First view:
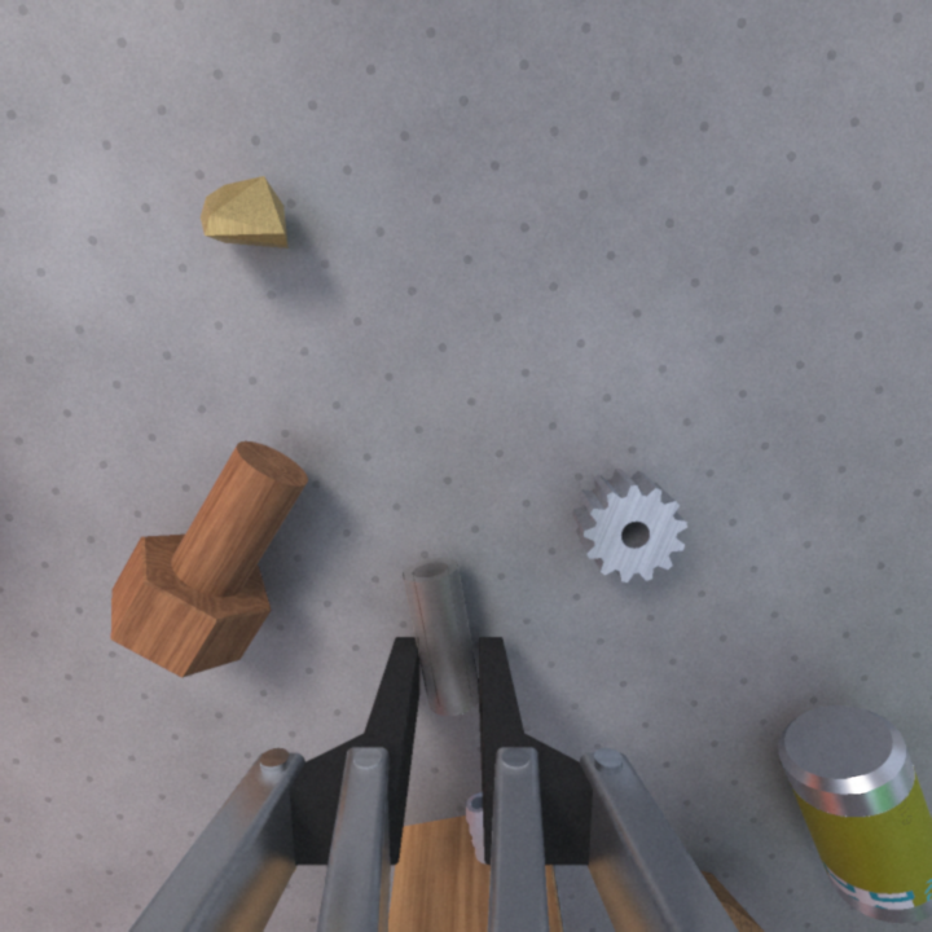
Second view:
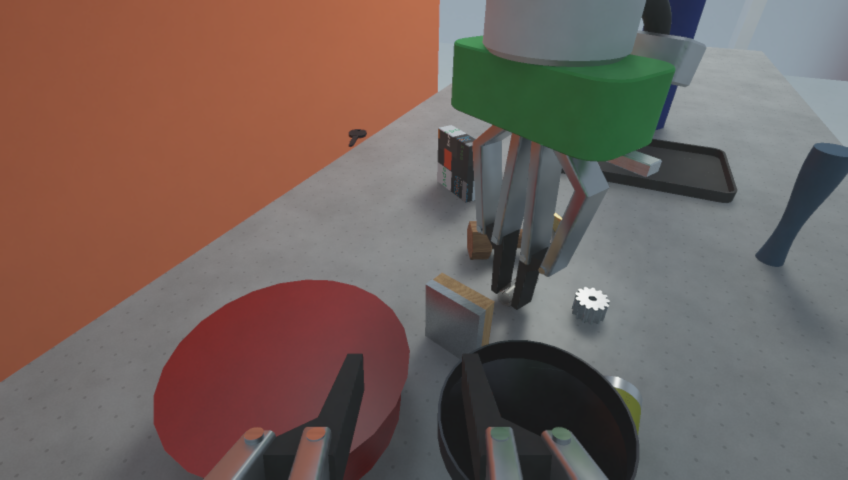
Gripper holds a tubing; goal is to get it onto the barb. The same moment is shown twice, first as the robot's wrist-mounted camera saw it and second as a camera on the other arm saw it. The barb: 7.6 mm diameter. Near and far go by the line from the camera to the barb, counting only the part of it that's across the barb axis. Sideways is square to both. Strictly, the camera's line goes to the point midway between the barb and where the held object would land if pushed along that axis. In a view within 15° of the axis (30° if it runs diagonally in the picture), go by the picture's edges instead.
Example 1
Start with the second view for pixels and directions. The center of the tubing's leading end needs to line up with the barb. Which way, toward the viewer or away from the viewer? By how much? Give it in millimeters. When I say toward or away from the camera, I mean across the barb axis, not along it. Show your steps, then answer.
The second view: leading end at x=504, y=299, barb at x=483, y=315
The first view: leading end at x=454, y=699, barb at x=478, y=802
Let g be the gap along the axis, d the offset away from the second view's camera, and s the offset downward in the second view
s ≈ 1.7 mm
In the second view it looks 17.9 mm out along the axis: 0.79 g - 0.61 d = 17.9
In the first view it looks 21.9 mm out along the axis: 0.75 g + 0.64 d + 0.19 s = 21.9
Solving: g = 25.6 mm, d = 3.8 mm
So: toward, 3.8 mm

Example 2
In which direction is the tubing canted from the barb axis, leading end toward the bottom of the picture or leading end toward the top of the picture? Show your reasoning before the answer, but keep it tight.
Leading end at x=504, y=299
10 mm back along its center line: x=512, y=292
If it were straight, that would be at x=512, y=291
The difference has a component of 0.7 px toward the bottom of the picture
At about 1.47 px/mm, that's 0.7 / 1.47 = 0.5 mm
Its tail end leans asin(0.5 / 10) = 3° that way, so its leading end points toward the top of the picture
So: up
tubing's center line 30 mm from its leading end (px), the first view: x=432, y=583
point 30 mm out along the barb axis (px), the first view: x=451, y=694
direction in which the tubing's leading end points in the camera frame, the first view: [0.16, 0.96, 0.24]
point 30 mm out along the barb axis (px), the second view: x=508, y=291
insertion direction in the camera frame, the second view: [-0.66, 0.44, -0.61]
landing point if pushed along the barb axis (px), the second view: x=483, y=319
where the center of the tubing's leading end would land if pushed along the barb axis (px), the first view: x=477, y=789

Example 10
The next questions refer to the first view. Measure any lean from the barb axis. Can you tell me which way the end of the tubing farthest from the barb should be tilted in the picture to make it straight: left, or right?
Left

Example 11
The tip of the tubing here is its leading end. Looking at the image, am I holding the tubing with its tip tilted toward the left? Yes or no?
Yes
